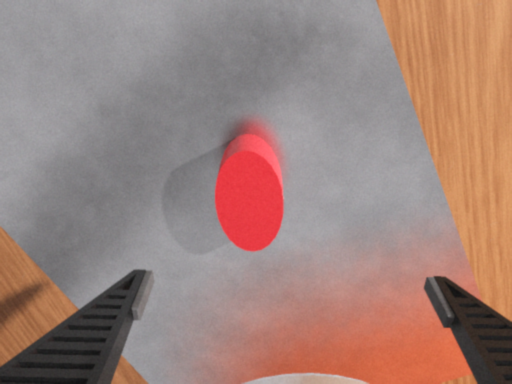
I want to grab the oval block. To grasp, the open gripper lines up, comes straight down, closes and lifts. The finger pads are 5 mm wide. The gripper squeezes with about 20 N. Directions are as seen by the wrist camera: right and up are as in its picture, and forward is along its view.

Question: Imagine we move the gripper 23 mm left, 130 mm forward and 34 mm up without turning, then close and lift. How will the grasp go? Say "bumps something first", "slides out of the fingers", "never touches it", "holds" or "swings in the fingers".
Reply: holds

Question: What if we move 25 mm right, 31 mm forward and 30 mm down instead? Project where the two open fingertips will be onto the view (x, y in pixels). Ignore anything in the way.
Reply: (234, 333) and (455, 339)

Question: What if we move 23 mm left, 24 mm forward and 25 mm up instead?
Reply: (111, 200) and (341, 205)

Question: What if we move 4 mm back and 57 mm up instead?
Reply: (151, 103) and (429, 108)

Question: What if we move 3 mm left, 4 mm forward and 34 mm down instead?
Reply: (148, 373) and (411, 380)

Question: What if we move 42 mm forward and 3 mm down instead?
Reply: (177, 263) and (384, 268)

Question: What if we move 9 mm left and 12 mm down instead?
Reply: (127, 311) and (397, 317)

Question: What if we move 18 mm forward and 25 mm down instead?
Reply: (165, 331) and (404, 337)
